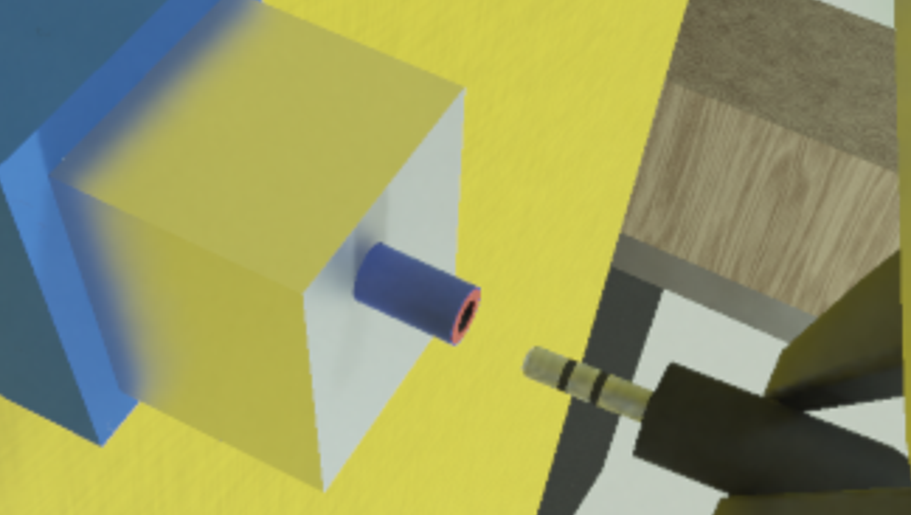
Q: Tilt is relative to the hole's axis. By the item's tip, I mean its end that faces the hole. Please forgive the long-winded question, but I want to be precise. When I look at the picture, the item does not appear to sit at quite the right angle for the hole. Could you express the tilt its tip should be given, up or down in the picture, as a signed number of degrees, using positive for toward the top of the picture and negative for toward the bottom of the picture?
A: +3°
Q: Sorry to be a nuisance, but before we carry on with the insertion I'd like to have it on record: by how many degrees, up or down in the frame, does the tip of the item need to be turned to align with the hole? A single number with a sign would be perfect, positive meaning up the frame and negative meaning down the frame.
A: +3°
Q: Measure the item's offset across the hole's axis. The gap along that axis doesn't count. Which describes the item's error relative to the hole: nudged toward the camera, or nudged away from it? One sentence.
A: It's nudged toward the camera.
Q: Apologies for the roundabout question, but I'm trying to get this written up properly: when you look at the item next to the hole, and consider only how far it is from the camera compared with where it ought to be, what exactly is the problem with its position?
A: It's too close to the camera
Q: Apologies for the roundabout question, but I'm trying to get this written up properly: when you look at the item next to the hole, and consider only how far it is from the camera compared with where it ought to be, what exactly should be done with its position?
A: Move it farther from the camera
